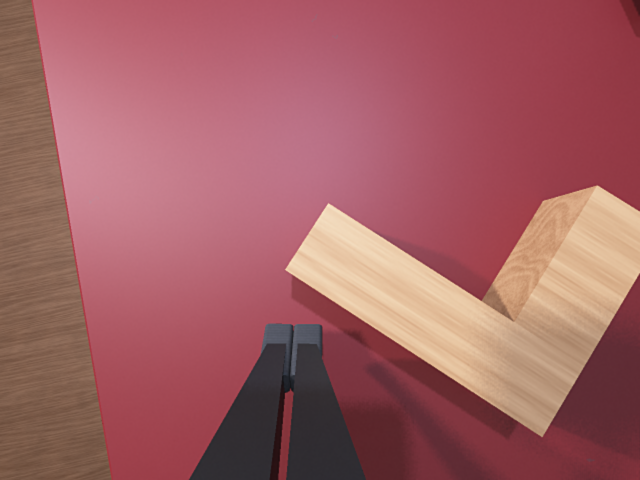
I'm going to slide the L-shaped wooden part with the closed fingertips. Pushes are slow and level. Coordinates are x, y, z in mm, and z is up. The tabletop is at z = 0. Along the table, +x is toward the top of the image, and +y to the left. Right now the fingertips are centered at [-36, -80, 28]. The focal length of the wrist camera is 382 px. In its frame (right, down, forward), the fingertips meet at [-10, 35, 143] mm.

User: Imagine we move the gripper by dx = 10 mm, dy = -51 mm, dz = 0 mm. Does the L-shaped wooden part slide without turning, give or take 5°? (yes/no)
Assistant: no

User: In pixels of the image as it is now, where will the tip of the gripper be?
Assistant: [429, 306]

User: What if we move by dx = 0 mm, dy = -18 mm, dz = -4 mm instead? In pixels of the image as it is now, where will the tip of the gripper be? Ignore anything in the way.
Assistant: [342, 330]

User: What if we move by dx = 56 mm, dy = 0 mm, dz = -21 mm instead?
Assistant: [298, 195]
